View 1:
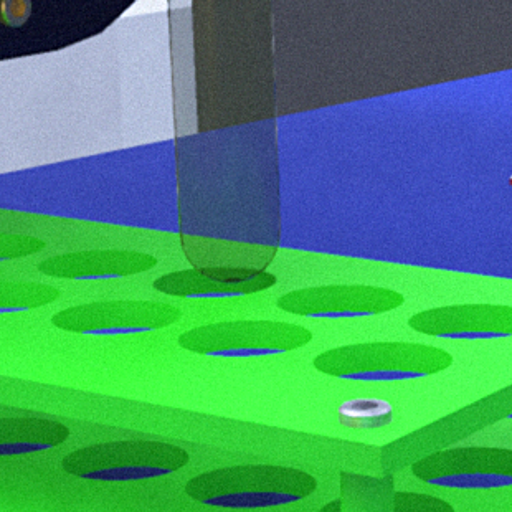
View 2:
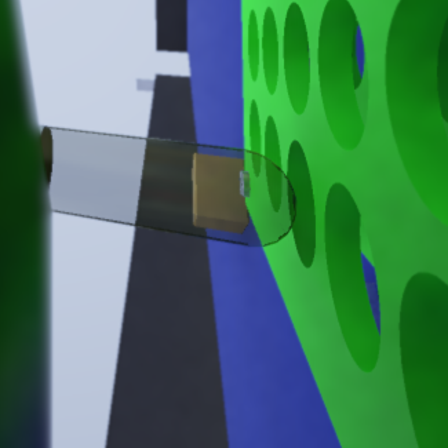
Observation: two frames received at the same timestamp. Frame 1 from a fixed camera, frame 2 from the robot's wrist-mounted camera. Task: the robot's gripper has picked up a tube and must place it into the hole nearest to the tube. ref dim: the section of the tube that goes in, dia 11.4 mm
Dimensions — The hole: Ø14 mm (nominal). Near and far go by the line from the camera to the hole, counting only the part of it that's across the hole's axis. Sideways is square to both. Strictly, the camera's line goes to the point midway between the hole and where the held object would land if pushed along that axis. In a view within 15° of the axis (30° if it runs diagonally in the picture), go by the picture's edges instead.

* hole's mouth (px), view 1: (214, 281)
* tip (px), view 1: (232, 280)
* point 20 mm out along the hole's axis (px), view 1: (206, 103)
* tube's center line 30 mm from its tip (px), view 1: (220, 9)
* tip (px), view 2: (295, 202)
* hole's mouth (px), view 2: (299, 200)
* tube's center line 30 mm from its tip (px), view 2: (61, 169)
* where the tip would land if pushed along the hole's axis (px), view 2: (296, 203)
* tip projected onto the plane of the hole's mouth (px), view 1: (232, 282)
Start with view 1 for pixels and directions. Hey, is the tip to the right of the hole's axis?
yes
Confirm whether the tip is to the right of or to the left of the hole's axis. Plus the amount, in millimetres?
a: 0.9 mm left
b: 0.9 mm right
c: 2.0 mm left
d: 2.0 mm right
d
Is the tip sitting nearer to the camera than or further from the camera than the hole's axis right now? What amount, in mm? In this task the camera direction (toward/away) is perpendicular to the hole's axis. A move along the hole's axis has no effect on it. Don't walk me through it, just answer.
nearer, 0.4 mm
